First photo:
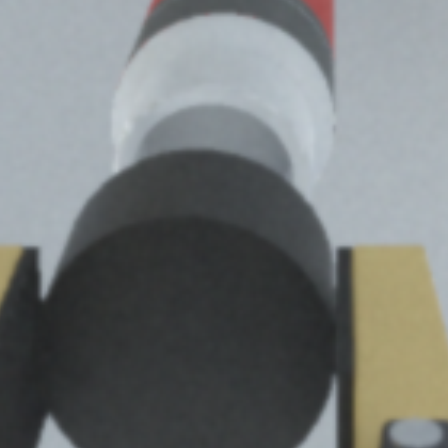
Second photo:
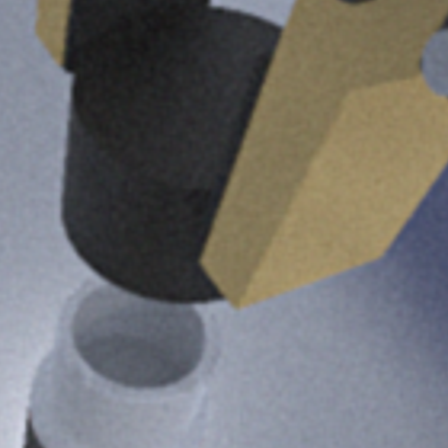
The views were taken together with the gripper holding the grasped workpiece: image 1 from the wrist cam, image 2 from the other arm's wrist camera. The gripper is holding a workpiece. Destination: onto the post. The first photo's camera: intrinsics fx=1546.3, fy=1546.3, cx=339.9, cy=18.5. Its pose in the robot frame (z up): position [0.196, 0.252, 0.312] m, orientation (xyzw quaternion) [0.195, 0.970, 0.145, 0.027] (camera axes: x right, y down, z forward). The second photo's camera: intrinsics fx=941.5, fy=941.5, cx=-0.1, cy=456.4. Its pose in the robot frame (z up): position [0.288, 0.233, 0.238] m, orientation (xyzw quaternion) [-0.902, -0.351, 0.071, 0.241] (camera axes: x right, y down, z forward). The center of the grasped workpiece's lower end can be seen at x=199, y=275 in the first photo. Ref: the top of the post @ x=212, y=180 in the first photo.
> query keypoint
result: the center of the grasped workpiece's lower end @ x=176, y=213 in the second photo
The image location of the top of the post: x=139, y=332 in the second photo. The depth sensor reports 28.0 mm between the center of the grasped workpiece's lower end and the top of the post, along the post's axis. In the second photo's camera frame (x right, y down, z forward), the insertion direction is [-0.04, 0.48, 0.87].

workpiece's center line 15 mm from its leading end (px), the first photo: x=189, y=330
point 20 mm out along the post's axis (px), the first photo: x=201, y=241
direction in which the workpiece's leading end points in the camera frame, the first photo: [-0.01, -0.26, 0.97]
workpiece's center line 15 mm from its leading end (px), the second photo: x=195, y=133
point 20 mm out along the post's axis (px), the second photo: x=161, y=253
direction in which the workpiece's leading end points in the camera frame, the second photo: [-0.01, 0.48, 0.88]
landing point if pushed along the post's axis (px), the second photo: x=142, y=328
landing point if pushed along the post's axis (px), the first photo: x=215, y=186
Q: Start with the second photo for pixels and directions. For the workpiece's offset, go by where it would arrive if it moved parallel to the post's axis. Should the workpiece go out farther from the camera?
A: No
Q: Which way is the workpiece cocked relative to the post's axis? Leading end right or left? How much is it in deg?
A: 1.9° right
